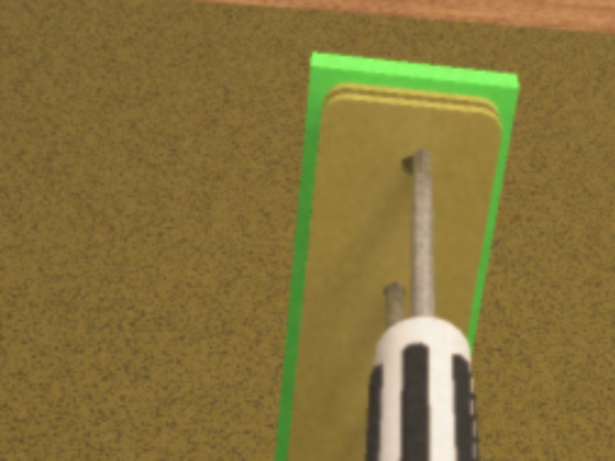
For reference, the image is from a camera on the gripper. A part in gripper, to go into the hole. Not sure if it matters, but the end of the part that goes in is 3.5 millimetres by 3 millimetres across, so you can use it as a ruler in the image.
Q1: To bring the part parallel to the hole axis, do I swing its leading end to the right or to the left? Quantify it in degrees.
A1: Left, 1°
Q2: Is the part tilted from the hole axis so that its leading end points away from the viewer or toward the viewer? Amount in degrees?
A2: Away, 2°
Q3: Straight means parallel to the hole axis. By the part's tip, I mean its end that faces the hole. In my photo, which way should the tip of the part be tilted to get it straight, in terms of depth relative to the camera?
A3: Toward the camera
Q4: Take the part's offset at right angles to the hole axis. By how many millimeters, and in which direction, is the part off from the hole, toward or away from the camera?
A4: 2 mm toward the camera
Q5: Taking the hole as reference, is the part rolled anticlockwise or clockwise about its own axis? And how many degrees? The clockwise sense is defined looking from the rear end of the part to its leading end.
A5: Can't tell exactly from this view: somewhere between 4° clockwise and 31° anticlockwise. I'd look again from closer, or from another side.
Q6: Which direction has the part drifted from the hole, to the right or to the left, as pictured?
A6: It has drifted to the right.
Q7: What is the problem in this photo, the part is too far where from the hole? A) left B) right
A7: B
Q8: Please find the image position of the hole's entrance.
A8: x=411, y=165
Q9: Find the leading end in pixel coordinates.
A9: x=421, y=155
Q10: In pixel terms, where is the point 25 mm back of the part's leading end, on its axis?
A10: x=422, y=225
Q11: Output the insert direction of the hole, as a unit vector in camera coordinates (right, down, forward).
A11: [-0.11, -0.51, 0.85]
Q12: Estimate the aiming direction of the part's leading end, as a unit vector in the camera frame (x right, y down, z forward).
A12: [-0.09, -0.48, 0.87]
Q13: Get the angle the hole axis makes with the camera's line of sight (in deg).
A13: 30°
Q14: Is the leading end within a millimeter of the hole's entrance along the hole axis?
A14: Yes
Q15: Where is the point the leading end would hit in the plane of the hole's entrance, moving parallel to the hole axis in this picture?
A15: x=421, y=155
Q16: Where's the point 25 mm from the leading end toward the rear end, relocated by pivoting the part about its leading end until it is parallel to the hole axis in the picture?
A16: x=425, y=230
